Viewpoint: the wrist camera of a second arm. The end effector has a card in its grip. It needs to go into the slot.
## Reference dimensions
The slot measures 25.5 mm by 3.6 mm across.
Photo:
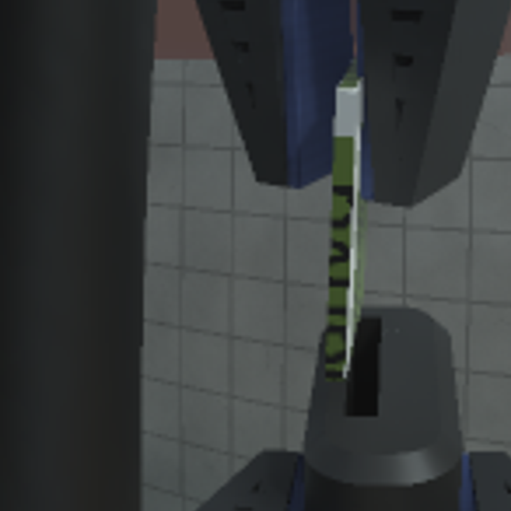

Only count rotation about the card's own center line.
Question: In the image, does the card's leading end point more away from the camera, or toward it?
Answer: Away

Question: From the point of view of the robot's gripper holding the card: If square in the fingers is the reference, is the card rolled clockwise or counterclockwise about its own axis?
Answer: Counterclockwise
